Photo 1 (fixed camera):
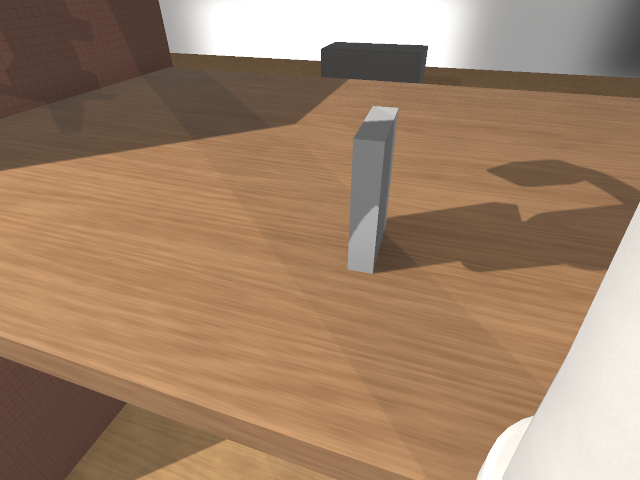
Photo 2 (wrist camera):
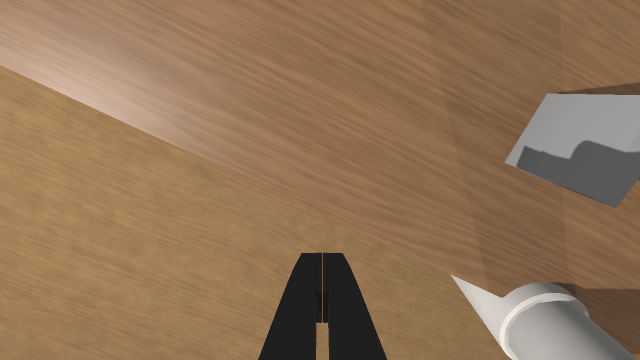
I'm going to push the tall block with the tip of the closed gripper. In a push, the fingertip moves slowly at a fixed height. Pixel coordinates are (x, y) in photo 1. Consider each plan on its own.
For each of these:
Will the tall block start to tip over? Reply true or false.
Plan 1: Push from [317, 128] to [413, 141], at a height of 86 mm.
true
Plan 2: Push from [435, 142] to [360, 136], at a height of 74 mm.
true
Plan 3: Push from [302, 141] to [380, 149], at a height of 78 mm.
true
